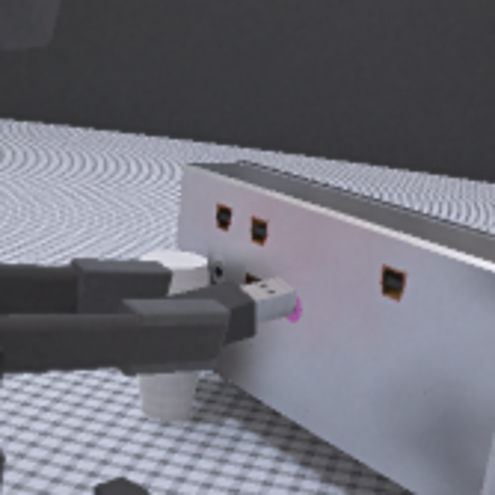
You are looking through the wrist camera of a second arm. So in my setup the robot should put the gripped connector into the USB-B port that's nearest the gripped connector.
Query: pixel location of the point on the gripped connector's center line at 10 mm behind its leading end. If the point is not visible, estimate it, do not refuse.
(252, 306)
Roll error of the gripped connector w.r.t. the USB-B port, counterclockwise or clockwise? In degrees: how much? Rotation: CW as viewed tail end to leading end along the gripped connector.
Unclear from this view: probably between 31° clockwise and 3° counterclockwise. I'd look again from closer, or from another side.
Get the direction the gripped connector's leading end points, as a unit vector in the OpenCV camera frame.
[0.81, -0.20, 0.54]
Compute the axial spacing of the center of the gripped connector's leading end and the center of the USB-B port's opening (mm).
39.2
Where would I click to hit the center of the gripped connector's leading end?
(287, 296)
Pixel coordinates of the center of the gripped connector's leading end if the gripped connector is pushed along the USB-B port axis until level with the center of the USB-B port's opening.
(397, 281)
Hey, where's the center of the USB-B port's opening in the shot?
(392, 283)
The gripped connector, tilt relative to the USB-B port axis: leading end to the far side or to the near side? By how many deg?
11° to the near side
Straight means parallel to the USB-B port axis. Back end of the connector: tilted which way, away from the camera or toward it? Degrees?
Away from the camera, 11°
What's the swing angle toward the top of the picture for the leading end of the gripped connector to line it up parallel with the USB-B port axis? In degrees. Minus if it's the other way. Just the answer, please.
-6
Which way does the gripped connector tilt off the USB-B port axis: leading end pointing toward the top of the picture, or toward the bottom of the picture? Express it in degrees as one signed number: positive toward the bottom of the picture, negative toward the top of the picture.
-6
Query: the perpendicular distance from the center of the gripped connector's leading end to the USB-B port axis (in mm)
1.9
